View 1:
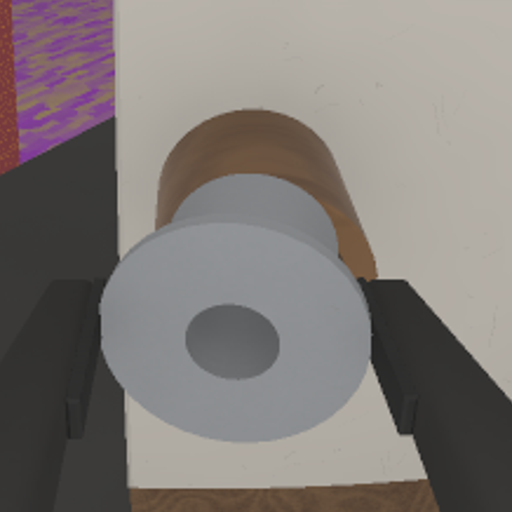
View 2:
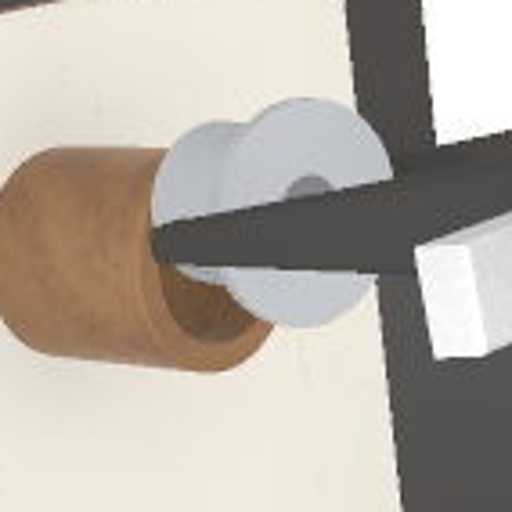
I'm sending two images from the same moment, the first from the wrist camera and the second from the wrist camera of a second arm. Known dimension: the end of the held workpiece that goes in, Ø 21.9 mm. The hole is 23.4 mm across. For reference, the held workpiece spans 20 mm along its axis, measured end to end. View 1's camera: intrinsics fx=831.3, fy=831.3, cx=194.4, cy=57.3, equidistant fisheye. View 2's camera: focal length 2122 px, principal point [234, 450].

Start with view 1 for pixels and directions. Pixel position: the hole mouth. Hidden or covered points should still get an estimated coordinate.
[265, 294]
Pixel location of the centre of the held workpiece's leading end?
[252, 250]
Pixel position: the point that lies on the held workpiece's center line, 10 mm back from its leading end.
[243, 293]
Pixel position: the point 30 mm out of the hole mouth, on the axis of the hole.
[287, 442]
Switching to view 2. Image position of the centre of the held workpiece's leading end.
[217, 201]
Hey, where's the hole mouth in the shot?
[218, 261]
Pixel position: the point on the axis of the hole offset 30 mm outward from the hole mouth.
[385, 271]
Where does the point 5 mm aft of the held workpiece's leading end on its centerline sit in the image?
[239, 204]
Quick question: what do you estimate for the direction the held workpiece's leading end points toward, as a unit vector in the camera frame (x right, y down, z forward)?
[-0.60, -0.17, 0.78]
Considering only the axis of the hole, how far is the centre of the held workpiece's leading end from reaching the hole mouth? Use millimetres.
3.7 mm
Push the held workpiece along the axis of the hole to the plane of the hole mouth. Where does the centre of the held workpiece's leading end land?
[198, 201]
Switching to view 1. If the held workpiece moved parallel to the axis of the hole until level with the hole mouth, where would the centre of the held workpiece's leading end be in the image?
[250, 237]
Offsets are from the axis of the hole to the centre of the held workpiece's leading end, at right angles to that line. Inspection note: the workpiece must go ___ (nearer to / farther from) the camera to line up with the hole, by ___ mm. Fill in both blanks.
Farther from, 9.3 mm
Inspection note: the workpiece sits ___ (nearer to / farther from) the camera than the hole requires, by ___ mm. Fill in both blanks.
Nearer to, 9.3 mm
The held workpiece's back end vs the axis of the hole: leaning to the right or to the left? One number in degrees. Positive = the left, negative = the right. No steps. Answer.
10
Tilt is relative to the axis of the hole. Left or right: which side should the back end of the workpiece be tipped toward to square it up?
Right
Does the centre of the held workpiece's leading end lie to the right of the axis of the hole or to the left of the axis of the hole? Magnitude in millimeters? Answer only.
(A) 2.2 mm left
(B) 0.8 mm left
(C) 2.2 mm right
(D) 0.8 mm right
B
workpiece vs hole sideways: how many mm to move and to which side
0.8 mm, right
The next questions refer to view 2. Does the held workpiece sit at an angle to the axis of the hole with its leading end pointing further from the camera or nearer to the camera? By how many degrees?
9° further
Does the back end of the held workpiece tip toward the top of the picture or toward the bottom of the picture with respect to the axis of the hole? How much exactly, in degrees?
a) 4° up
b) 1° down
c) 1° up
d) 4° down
d
